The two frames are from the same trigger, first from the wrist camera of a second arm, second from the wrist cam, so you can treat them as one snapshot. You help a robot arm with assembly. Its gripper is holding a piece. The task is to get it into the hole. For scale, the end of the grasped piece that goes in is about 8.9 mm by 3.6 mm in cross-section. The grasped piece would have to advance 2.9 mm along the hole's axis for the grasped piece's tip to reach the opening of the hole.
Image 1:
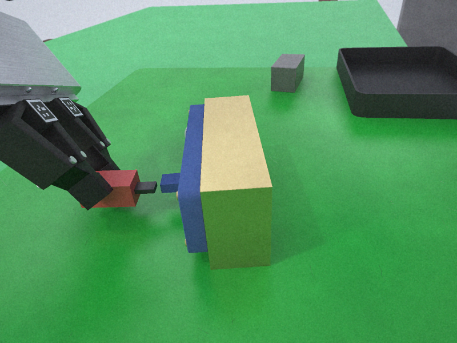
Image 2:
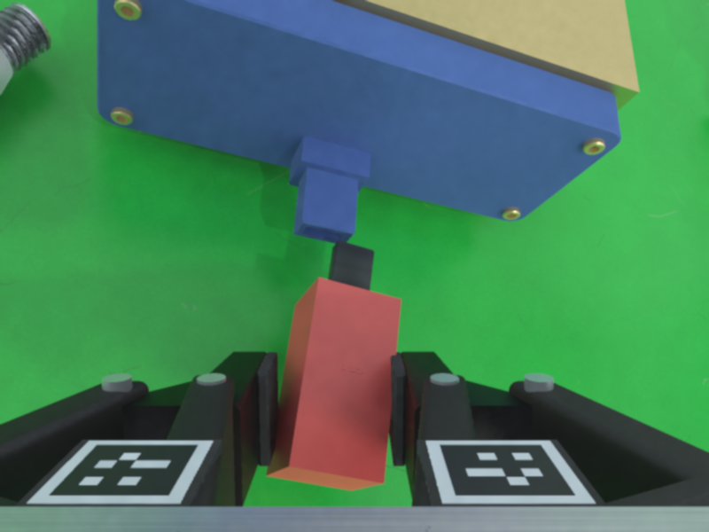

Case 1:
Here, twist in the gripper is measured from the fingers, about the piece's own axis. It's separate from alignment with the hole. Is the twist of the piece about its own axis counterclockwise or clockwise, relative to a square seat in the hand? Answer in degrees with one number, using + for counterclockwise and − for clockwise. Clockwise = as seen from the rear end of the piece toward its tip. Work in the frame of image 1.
-21

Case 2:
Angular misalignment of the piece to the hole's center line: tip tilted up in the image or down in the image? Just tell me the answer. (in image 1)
Down

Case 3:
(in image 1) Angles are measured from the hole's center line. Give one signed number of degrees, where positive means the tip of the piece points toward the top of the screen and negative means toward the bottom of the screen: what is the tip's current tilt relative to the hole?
-2

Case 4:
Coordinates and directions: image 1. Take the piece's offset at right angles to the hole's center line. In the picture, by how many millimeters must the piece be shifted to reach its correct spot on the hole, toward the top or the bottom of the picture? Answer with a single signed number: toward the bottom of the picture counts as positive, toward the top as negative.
-2 mm

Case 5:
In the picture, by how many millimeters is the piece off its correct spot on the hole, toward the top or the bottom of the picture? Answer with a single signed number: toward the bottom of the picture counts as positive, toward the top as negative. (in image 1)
+2 mm

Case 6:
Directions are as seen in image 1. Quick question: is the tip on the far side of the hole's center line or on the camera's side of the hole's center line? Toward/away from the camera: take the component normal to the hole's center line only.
Camera's side

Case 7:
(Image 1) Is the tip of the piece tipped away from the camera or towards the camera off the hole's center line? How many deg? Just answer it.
3° towards

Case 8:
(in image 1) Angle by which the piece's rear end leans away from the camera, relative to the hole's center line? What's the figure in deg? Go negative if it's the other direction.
3

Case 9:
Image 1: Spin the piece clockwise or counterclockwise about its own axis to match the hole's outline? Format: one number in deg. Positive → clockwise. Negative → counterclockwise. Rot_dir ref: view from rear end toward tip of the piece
-1
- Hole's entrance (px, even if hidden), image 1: (161, 183)
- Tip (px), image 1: (155, 187)
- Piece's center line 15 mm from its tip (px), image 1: (133, 187)
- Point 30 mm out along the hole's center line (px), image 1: (118, 186)
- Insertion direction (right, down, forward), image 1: [1.00, -0.07, -0.01]
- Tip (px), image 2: (353, 248)
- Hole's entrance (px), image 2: (323, 234)
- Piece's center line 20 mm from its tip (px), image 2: (342, 332)
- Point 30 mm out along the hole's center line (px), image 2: (312, 363)
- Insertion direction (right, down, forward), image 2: [0.06, -0.91, 0.42]
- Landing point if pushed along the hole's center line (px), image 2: (354, 236)
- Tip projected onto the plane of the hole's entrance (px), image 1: (160, 186)
